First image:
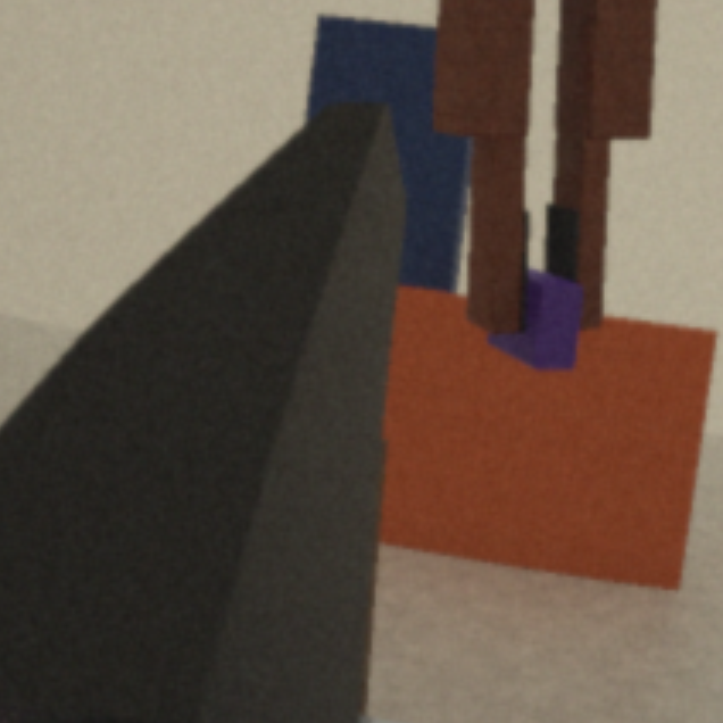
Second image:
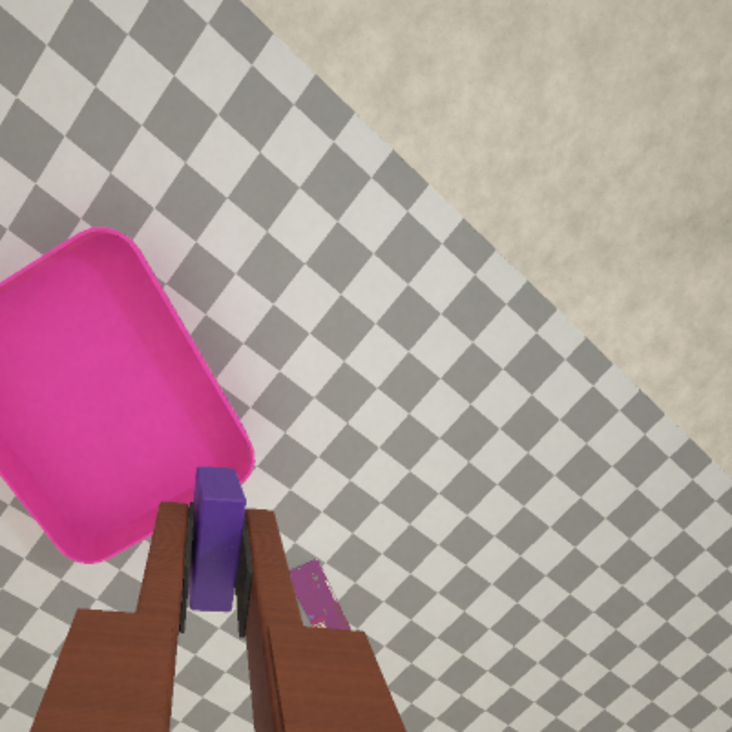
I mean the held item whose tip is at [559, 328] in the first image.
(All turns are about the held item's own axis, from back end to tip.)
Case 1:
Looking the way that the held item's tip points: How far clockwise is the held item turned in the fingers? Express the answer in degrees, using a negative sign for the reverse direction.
-5
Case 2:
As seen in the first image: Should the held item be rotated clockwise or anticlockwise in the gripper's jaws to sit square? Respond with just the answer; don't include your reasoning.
Anticlockwise
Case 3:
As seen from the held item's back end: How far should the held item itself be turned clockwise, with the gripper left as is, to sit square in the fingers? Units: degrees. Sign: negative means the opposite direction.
5
